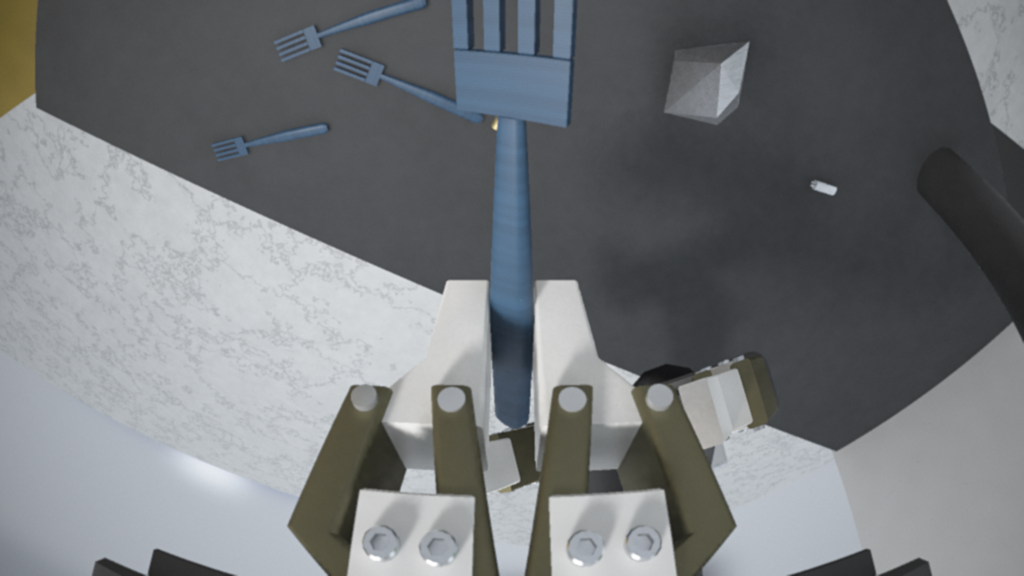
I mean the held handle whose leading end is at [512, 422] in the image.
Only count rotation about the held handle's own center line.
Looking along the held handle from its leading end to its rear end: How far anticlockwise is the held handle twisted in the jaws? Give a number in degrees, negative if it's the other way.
26
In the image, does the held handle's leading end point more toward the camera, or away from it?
away
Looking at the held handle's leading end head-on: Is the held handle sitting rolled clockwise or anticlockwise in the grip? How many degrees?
26° anticlockwise
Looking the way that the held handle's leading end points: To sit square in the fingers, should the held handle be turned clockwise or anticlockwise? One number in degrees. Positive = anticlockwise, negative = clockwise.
26
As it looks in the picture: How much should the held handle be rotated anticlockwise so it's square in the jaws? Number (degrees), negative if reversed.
26
